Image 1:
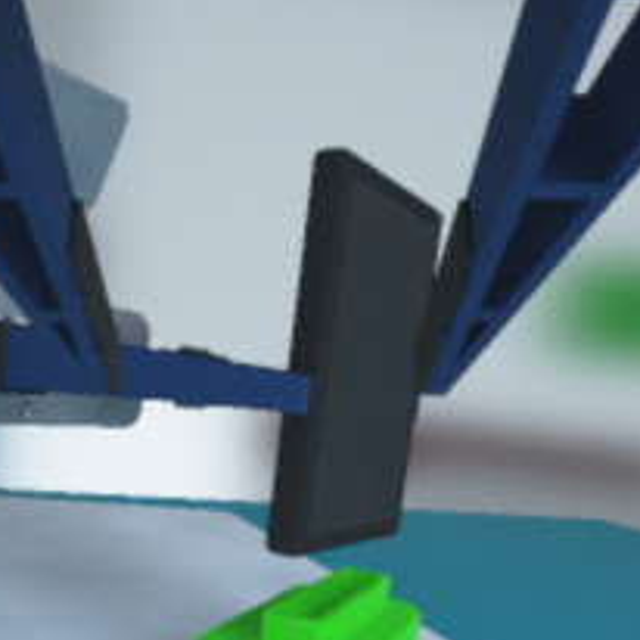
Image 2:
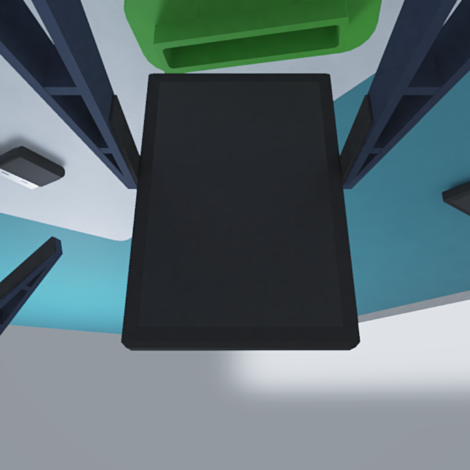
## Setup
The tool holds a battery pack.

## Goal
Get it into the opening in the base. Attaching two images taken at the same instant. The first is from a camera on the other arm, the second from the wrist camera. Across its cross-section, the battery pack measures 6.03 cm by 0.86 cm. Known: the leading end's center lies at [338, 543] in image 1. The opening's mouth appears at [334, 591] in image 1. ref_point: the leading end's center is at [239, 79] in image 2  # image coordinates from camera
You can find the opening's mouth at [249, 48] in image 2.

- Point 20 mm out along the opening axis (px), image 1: [345, 515]
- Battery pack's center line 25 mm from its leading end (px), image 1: [351, 445]
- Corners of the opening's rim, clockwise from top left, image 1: [275, 611], [349, 569], [381, 575], [315, 620]
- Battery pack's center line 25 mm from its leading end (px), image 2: [239, 141]
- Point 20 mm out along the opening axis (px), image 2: [250, 93]
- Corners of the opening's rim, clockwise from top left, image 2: [161, 48], [340, 24], [338, 47], [169, 69]
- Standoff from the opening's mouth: 13.3 mm
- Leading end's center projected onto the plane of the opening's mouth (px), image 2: [239, 50]
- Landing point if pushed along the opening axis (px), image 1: [331, 594]
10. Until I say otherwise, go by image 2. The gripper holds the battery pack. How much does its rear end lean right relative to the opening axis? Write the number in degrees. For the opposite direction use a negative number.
0.0
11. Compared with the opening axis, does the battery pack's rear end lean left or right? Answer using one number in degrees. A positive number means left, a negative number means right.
0.0
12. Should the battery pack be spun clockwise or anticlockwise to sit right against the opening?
anticlockwise
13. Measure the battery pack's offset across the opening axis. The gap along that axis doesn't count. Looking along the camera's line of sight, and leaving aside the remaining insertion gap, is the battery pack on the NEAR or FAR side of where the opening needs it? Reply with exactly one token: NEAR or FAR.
FAR
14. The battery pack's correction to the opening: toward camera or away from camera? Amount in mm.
Toward camera, 0.7 mm.
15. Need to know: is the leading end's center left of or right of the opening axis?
Left
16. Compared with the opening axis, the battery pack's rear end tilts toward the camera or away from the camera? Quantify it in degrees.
0.1° toward
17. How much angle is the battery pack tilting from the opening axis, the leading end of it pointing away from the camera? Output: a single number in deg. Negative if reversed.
0.1
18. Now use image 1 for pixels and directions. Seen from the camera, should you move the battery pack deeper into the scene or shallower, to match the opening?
Deeper
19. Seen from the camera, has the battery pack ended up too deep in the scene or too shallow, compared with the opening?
Too shallow
